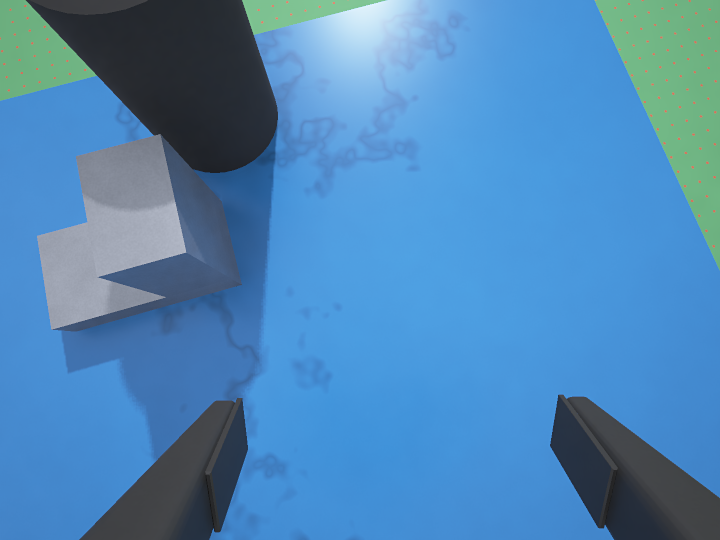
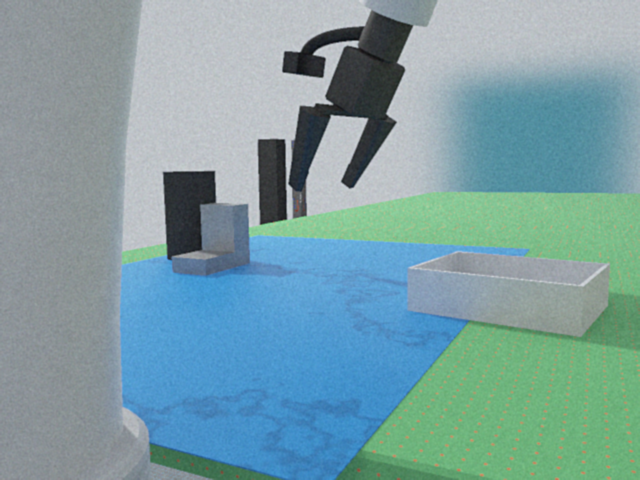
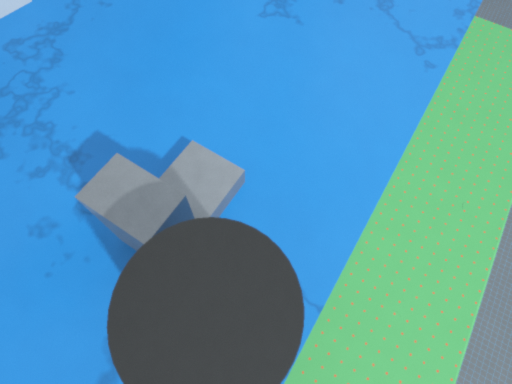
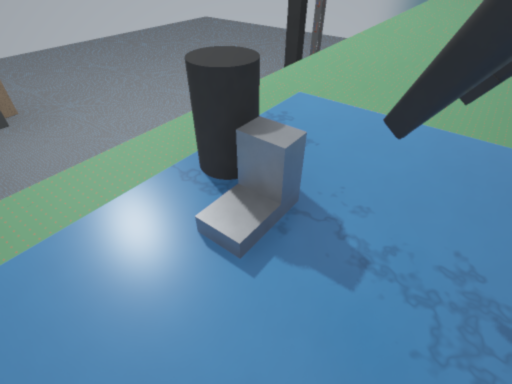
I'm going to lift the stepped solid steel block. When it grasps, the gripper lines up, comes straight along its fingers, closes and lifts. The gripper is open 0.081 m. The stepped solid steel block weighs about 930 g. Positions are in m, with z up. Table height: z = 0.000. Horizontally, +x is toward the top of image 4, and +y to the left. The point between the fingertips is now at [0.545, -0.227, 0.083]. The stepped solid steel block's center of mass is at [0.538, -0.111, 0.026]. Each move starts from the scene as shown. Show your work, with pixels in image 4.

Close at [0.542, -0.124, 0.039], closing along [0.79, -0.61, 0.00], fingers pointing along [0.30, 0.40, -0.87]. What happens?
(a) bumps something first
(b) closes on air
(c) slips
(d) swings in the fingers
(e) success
Open fingertips: [245, 191] and [304, 144]
Their height above the table: 0.039 m
Way in: clear.
The fingers overlap it by 0.031 m from their tips.
Width at the pads: 0.028 m
Once gripped, the pads press on it head-on.
Weight: about 930 g
Center of mass: [260, 182]
The pads can hold that.
Answer: e

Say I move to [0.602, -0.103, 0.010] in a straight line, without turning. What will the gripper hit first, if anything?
Path of the gripper's tip: [429, 111] to [252, 155]
Height above the table: 0.083 m to 0.010 m
After 0.056 m, a finger hits the stepped solid steel block at [302, 140].
Answer: The stepped solid steel block

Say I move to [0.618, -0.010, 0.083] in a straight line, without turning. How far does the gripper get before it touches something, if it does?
Path of the gripper's tip: [429, 111] to [146, 74]
Height above the table: 0.083 m to 0.083 m
After 0.163 m, a finger hits the cylinder at [253, 58].
Answer: About 0.163 m

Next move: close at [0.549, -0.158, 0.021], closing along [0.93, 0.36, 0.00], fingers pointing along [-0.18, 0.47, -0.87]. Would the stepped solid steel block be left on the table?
Open fingertips: [294, 154] and [344, 210]
Their height above the table: 0.021 m
Way in: clear.
Between the pads: nothing. They close 0.009 m to the side of it.
Answer: Yes

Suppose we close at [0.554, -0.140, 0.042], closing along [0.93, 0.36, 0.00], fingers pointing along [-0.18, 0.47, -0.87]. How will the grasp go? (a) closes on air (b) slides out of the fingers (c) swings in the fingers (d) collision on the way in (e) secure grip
Open fingertips: [276, 132] and [323, 183]
Their height above the table: 0.042 m
Way in: clear.
The fingers overlap it by 0.015 m from their tips.
They meet a corner or a slope.
That's too steep for friction to hold.
Answer: b

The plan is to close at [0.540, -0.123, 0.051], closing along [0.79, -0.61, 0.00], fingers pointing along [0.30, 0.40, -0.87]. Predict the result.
Open fingertips: [243, 179] and [305, 133]
Their height above the table: 0.051 m
Way in: clear.
The fingers overlap it by 0.020 m from their tips.
Width at the pads: 0.028 m
Once gripped, the pads press on it head-on.
Weight: about 930 g
Center of mass: [260, 182]
The pads can hold that.
Answer: It's held firmly, and lifts cleanly.

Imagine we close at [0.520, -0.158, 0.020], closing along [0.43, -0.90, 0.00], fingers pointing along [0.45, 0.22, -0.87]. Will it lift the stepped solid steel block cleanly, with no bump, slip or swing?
Open fingertips: [275, 220] and [363, 189]
Their height above the table: 0.020 m
Way in: clear.
Between the pads: nothing. They close 0.008 m short of it.
Answer: No

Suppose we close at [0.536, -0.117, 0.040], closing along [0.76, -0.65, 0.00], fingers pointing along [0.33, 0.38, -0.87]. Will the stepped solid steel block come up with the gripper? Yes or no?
Open fingertips: [232, 195] and [299, 148]
Their height above the table: 0.040 m
Way in: clear.
The fingers overlap it by 0.031 m from their tips.
Width at the pads: 0.029 m
Once gripped, the pads press on it head-on.
Weight: about 930 g
Center of mass: [260, 182]
The pads can hold that.
Answer: Yes
